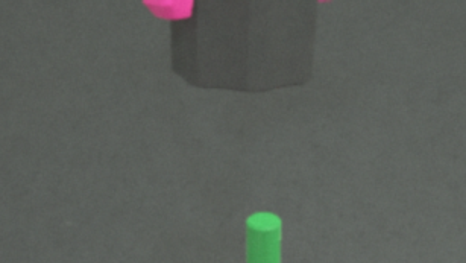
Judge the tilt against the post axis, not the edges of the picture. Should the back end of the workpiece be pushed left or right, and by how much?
Left, 1.5°
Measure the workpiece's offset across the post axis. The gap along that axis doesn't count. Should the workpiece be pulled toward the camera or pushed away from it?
pushed
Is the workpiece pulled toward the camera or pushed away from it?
pulled
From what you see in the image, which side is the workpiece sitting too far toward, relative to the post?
The left
